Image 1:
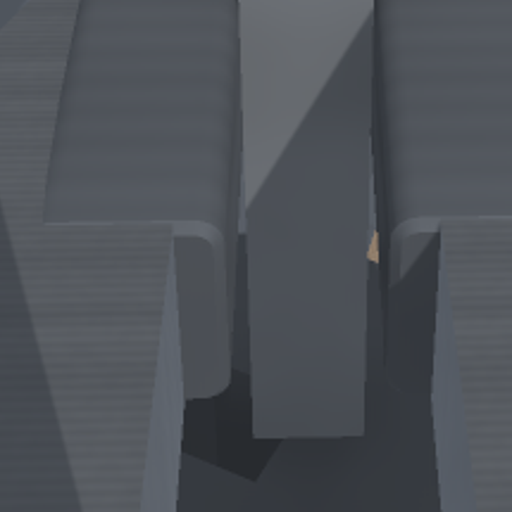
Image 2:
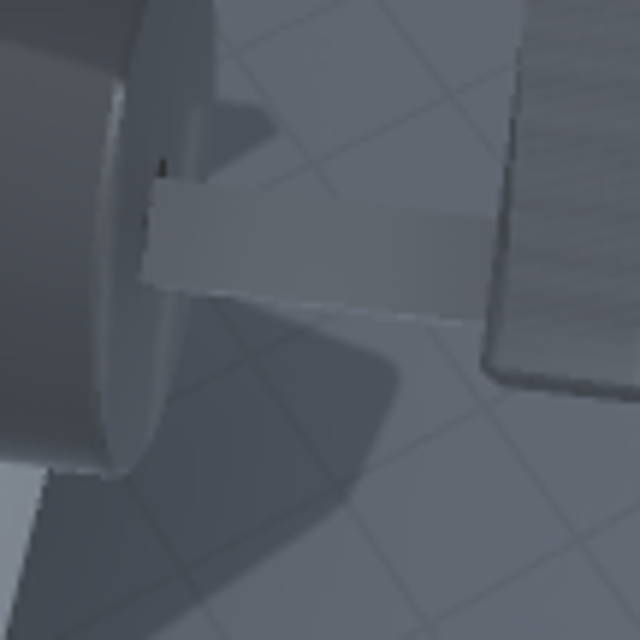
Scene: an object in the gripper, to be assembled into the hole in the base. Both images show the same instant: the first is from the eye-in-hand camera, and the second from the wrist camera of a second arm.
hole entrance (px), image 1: [232, 418]
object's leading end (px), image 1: [308, 394]
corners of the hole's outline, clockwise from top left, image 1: [212, 360], [309, 397], [255, 482], [153, 440]
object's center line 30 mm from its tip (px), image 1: [306, 67]
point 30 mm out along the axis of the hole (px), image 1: [218, 93]
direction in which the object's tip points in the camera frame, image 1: [-0.02, 0.86, 0.52]
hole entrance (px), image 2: [157, 222]
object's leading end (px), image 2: [155, 233]
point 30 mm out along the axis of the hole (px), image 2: [537, 269]
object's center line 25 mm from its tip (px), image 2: [481, 273]
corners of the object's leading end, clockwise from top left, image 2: [153, 176], [171, 188], [157, 288], [139, 281]
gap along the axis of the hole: 1 mm
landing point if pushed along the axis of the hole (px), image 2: [142, 231]
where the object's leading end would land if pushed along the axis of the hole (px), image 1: [308, 403]

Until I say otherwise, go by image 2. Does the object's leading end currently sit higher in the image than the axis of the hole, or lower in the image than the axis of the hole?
lower

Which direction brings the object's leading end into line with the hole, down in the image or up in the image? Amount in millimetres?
up, 1 mm

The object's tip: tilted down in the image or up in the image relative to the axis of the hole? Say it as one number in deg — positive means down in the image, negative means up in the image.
0.0

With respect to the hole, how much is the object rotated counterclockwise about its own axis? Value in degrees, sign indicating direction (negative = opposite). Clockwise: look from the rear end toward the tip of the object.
27.4

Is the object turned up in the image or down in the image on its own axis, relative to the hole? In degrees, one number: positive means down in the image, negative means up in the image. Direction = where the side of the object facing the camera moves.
27.4

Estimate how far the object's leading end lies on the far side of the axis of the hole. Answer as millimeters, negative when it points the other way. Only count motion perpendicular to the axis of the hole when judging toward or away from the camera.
-6
